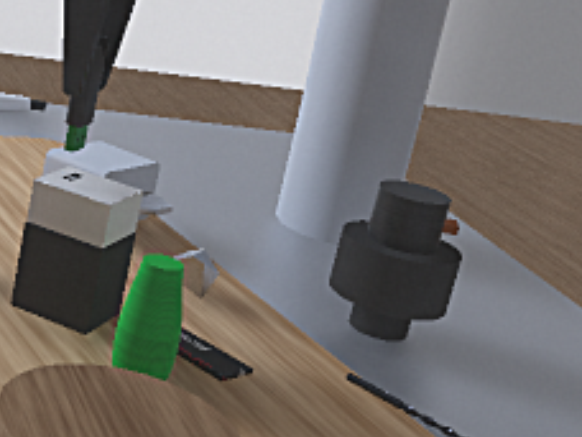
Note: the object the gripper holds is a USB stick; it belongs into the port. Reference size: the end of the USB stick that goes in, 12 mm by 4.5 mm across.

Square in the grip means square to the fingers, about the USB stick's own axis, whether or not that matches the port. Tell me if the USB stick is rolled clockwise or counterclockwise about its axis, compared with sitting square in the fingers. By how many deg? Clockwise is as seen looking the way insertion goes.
Hard to tell from this view: somewhere between 31° clockwise and 13° counterclockwise. I'd look again from closer, or from another side.

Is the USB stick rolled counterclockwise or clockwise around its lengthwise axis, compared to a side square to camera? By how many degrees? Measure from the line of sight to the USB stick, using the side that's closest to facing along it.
Unclear from this view: probably between 35° clockwise and 9° counterclockwise. A closer look or another angle would help.

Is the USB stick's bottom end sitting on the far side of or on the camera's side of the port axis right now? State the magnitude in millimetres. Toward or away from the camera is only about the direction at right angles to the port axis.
Unclear from this view: somewhere between 13.0 mm to the camera's side and 4.0 mm to the far side. A closer look or another angle would help.

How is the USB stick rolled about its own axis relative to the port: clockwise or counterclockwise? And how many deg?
Hard to tell from this view: somewhere between 12° clockwise and 32° counterclockwise. I'd look again from closer, or from another side.

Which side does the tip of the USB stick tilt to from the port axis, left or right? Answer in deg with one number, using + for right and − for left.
0

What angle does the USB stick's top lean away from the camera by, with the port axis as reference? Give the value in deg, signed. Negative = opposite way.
0
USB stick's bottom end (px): [74, 149]
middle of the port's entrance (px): [72, 176]
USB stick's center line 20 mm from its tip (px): [82, 106]
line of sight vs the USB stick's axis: 74°
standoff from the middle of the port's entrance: 12.3 mm
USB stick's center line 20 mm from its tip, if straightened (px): [82, 106]
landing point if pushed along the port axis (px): [69, 175]
